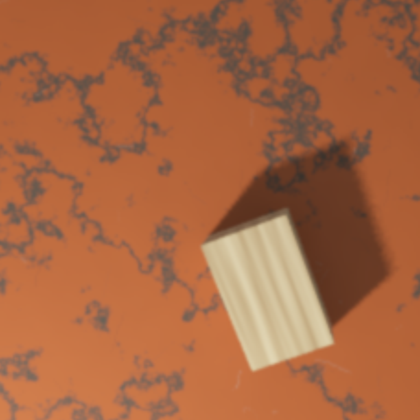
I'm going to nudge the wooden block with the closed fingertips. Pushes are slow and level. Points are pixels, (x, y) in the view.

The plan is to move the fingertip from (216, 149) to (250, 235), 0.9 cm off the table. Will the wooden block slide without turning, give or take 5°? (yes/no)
yes
